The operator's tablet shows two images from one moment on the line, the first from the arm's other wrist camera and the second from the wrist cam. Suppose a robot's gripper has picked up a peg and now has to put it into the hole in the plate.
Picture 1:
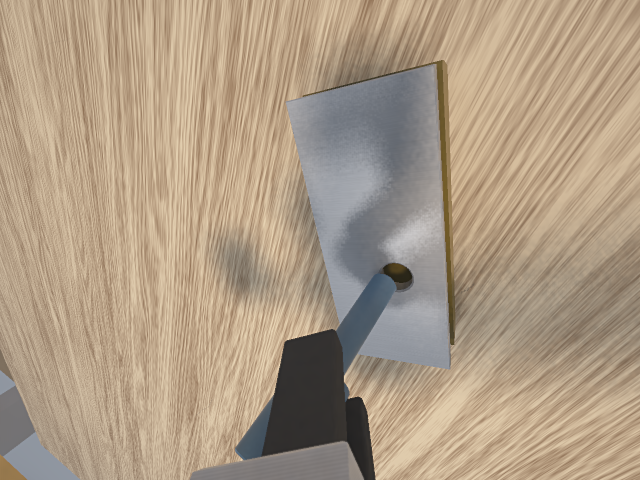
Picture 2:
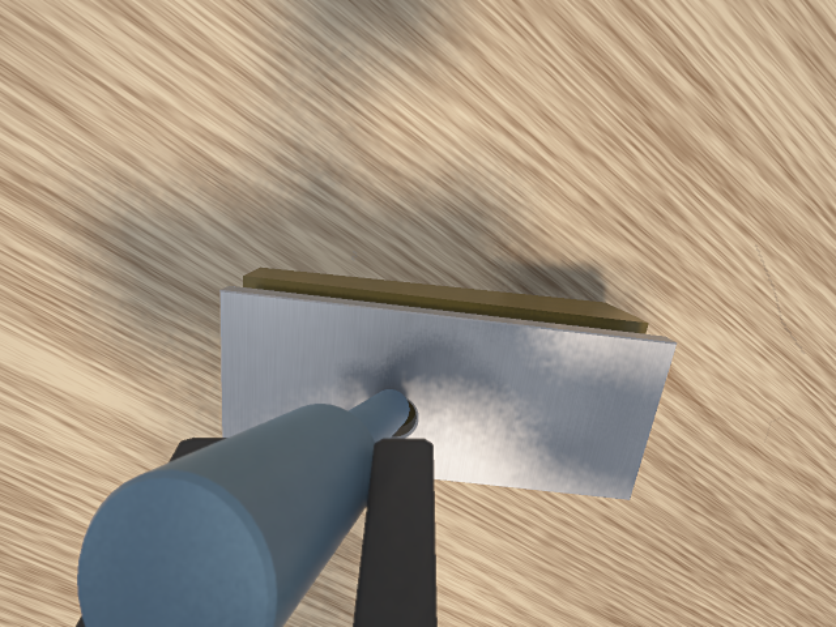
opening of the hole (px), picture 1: (395, 277)
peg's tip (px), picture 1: (385, 280)
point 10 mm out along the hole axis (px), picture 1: (390, 293)
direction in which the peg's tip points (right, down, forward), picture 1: [0.56, -0.62, 0.55]
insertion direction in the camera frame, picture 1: [0.39, -0.46, 0.80]
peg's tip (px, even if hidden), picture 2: (391, 407)
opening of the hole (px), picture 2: (393, 417)
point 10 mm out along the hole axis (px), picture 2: (390, 438)
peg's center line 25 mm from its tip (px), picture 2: (360, 432)
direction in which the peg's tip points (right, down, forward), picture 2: [0.18, 0.03, 0.98]
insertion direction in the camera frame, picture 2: [0.01, -0.26, 0.97]
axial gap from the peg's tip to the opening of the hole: 1.3 mm
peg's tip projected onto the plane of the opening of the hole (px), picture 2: (392, 405)
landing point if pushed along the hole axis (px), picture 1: (386, 278)
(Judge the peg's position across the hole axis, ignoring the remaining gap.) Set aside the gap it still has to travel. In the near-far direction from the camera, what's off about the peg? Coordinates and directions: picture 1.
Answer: It's too far from the camera.
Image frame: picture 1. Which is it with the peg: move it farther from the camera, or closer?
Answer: Move it closer to the camera, 2.0 mm.
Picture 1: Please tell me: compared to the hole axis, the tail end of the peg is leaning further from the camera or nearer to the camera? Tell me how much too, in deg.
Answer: 17 deg further
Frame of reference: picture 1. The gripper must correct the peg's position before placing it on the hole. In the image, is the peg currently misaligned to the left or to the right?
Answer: To the left
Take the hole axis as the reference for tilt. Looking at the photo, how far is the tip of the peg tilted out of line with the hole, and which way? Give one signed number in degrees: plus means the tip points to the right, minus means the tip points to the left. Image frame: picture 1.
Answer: 10°
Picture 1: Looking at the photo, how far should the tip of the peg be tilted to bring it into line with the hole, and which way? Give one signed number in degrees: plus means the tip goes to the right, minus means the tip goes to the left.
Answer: -10°
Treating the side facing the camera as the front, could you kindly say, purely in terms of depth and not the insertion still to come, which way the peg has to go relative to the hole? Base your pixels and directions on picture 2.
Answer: Toward the back
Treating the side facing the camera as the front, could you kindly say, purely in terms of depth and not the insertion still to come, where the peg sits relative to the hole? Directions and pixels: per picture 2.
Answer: In front of it
